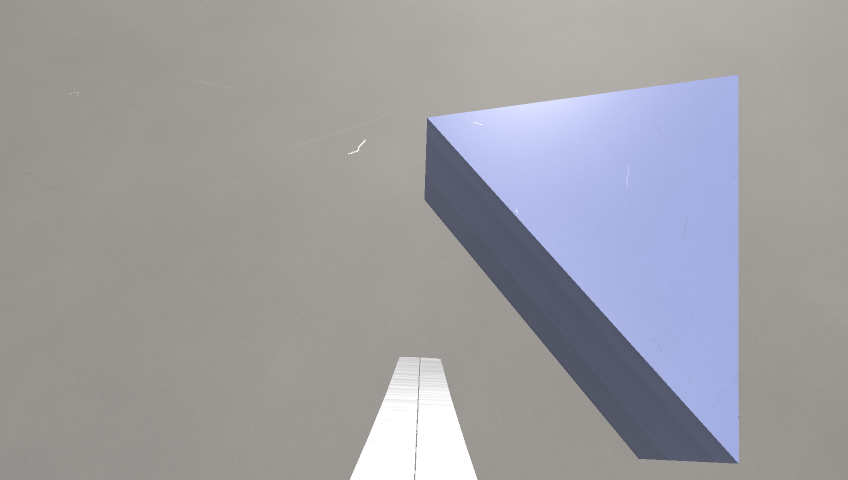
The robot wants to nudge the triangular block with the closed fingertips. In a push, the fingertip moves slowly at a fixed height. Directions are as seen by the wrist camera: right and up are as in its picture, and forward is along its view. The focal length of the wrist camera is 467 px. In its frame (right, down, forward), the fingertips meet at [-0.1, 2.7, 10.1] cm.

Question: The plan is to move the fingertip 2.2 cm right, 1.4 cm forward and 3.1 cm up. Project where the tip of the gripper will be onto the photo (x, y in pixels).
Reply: [510, 222]

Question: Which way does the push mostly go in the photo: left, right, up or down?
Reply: up

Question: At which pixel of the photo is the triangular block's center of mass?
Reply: [595, 230]

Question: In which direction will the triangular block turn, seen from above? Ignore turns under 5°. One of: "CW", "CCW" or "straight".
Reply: CW
